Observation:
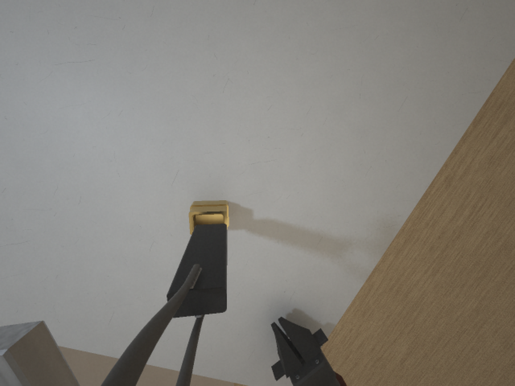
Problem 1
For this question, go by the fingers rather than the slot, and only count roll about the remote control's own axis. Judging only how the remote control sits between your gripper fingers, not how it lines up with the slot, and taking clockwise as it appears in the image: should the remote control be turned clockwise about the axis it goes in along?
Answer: No
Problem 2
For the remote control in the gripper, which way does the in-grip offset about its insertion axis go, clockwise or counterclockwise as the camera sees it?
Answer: clockwise
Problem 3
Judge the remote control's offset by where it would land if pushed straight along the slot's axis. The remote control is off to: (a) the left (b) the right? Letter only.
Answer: b
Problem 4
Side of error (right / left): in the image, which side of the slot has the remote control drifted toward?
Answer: Right
